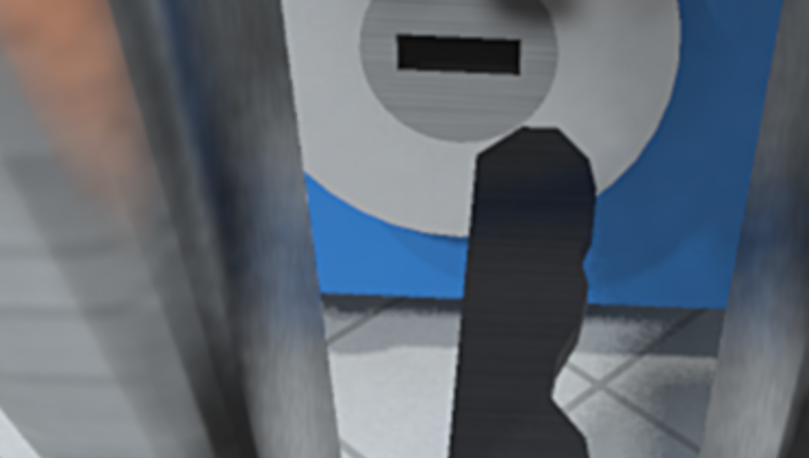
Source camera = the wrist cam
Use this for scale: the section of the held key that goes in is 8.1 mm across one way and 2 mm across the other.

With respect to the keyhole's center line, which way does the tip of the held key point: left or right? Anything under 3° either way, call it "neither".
neither

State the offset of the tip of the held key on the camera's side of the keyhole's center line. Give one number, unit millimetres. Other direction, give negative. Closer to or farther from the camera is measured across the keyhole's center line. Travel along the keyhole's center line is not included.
-1.1

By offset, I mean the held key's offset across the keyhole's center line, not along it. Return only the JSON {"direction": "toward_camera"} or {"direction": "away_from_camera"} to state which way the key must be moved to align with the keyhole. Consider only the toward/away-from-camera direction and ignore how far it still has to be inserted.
{"direction": "toward_camera"}

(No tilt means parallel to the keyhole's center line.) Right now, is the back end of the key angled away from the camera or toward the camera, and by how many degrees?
Away from the camera, 7.3 degrees

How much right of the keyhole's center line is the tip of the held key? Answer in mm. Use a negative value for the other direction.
5.7

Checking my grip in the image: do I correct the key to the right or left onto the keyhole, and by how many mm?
Left, 5.7 mm

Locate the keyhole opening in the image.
[459, 54]

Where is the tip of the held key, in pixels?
[539, 139]

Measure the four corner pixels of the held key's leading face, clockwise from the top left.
[521, 126], [558, 127], [556, 152], [520, 150]

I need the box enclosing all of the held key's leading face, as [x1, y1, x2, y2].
[520, 126, 558, 152]

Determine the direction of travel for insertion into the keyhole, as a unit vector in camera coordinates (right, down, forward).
[0.01, -0.75, 0.66]

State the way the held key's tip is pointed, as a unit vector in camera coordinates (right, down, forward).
[0.04, -0.83, 0.56]

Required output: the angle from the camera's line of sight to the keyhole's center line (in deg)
28.2°

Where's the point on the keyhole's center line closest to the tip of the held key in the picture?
[453, 120]

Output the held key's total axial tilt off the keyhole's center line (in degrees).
7.4°
